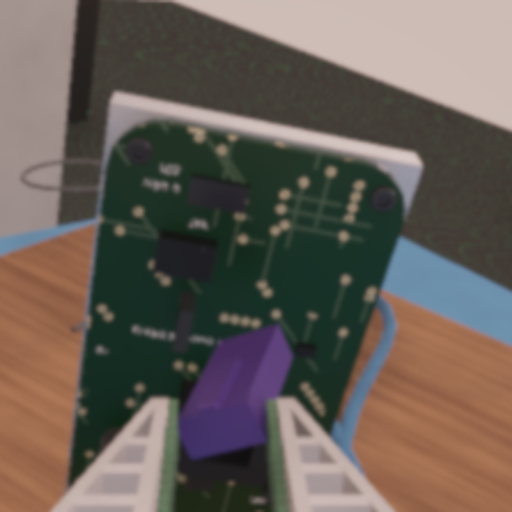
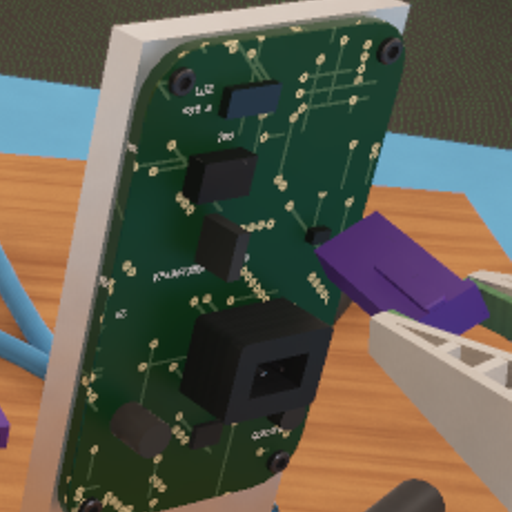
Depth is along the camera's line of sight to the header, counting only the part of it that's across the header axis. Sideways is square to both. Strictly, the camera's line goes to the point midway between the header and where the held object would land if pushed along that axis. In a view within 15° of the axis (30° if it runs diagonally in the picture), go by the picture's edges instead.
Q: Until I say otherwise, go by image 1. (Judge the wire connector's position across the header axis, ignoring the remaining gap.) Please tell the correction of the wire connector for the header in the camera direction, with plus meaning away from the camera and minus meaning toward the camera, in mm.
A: +28.0 mm

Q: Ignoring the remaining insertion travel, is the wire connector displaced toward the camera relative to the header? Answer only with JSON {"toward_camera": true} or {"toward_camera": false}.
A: {"toward_camera": true}

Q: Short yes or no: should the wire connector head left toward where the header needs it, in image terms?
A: Yes

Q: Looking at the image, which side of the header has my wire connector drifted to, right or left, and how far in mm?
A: Right, 6.7 mm

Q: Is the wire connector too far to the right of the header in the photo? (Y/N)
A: Y

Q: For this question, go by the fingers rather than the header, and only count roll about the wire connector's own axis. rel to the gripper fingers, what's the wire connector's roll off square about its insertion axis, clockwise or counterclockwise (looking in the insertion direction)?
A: counterclockwise

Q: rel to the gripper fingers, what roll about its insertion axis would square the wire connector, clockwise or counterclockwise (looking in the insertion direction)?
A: clockwise

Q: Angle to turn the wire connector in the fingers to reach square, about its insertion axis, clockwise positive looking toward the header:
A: +25°

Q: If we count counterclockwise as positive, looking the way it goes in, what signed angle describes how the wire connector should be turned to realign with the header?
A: -37°

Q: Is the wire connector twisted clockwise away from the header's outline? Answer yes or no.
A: No

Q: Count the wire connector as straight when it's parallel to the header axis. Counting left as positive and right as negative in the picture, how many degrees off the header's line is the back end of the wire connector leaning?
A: 14°

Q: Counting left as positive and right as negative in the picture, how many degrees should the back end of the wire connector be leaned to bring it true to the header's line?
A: -14°

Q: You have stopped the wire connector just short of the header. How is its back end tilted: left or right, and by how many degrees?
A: Left, 14°

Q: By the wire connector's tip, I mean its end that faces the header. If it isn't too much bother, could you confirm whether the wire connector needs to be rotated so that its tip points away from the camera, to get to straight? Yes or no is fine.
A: No

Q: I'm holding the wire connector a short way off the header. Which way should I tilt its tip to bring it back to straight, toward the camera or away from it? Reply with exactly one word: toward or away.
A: toward

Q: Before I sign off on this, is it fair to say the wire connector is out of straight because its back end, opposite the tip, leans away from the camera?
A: No
